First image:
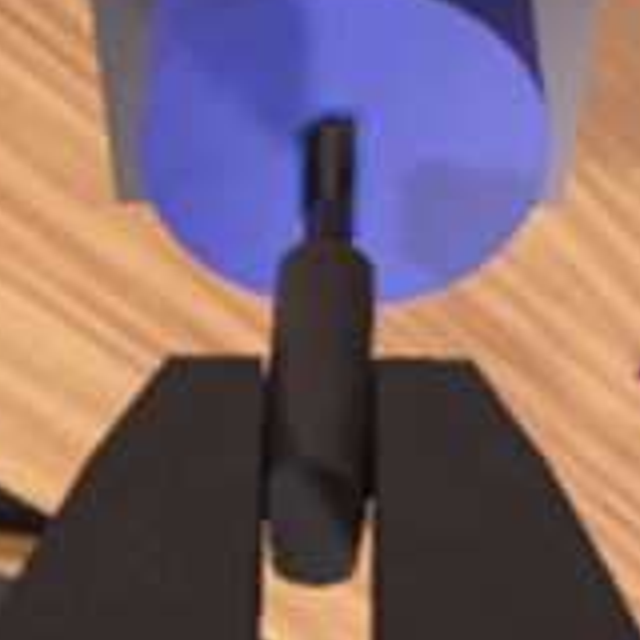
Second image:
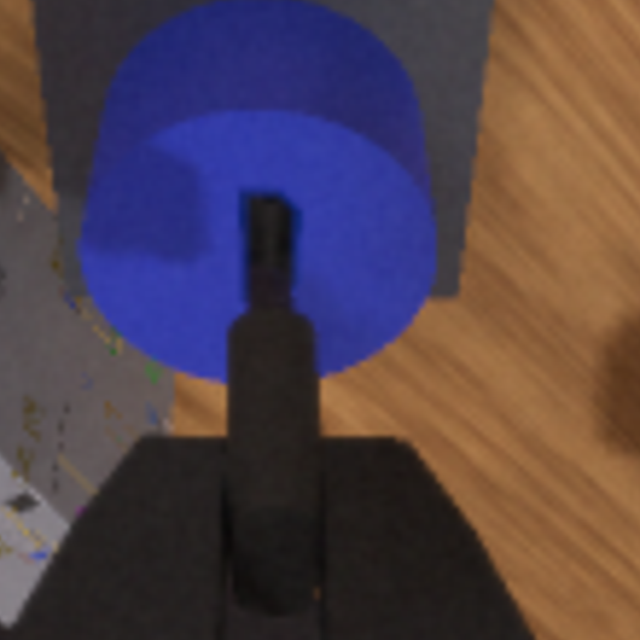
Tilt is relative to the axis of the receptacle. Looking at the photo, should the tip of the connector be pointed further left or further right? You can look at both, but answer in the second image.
It should be pointed further right.
